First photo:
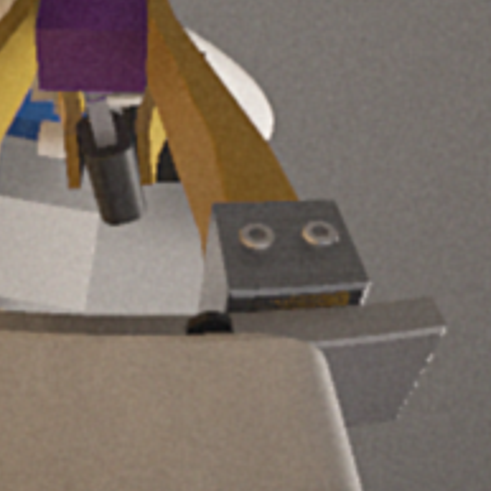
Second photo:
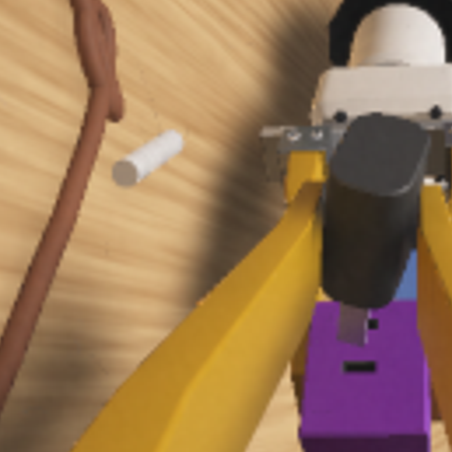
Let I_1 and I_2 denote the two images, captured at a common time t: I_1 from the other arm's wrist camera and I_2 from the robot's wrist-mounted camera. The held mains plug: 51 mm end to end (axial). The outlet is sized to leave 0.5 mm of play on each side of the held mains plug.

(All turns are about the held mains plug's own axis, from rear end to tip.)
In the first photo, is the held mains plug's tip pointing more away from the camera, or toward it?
Toward
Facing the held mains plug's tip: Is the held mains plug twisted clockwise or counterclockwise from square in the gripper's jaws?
Counterclockwise
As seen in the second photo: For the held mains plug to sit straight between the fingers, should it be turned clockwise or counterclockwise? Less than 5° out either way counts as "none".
Counterclockwise
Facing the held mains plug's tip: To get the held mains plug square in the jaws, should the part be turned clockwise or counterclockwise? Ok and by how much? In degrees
Clockwise, 14°
